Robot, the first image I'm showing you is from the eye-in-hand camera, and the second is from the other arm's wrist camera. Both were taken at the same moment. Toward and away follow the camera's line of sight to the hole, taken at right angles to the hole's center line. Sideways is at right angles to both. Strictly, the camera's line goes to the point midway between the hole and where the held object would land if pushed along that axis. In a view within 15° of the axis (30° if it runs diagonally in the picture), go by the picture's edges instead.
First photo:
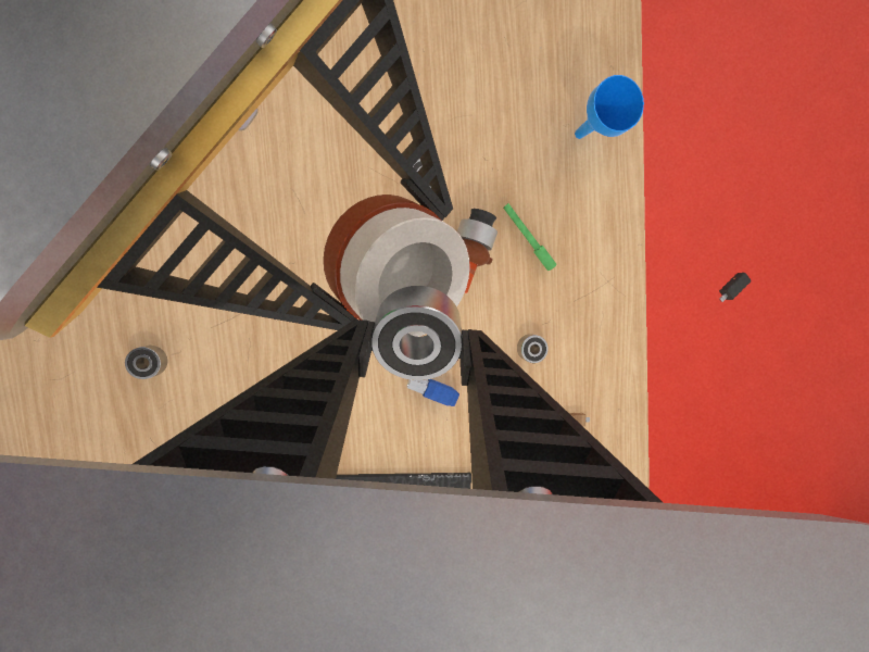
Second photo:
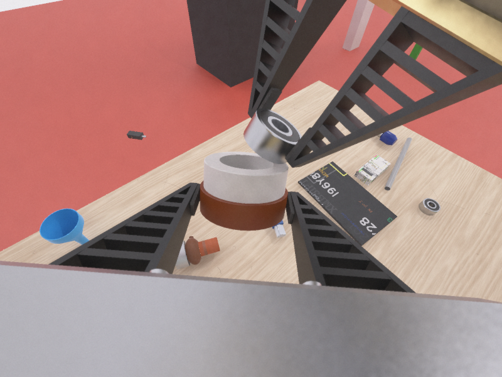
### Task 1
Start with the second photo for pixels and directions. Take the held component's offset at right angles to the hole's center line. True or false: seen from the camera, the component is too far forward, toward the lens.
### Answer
False
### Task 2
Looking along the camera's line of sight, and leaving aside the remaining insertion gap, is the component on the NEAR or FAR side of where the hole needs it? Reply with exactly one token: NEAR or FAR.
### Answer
FAR
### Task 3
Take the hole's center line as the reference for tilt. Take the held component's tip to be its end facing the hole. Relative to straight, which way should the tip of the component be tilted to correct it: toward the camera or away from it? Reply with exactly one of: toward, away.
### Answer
toward
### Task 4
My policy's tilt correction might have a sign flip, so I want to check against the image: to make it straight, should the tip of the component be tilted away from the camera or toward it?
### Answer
The tip should be tilted toward the camera.
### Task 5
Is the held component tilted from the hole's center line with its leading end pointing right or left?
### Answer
Left
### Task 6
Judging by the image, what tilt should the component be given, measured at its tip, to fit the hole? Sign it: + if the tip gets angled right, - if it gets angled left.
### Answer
25°
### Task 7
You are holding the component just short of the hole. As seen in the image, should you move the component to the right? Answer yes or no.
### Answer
No
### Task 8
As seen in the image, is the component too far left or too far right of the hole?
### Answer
Too far right
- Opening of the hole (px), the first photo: [417, 283]
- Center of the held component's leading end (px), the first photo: [418, 323]
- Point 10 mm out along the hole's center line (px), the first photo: [434, 296]
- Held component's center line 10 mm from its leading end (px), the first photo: [416, 343]
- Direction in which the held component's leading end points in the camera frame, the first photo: [0.01, -0.54, 0.84]
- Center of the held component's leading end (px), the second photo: [266, 145]
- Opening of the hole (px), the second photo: [246, 161]
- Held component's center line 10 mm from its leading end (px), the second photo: [278, 127]
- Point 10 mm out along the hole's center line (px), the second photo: [248, 139]
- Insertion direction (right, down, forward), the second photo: [-0.09, 0.93, 0.36]
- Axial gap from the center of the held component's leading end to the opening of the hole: 7 mm
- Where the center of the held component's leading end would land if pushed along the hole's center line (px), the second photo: [264, 160]
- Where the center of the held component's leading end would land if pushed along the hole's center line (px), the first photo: [406, 312]
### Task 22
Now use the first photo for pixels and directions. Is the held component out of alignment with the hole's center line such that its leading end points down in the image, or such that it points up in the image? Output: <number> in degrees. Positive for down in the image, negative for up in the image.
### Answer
-24
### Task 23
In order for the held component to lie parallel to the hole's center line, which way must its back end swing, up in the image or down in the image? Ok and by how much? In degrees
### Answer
Up, 24°
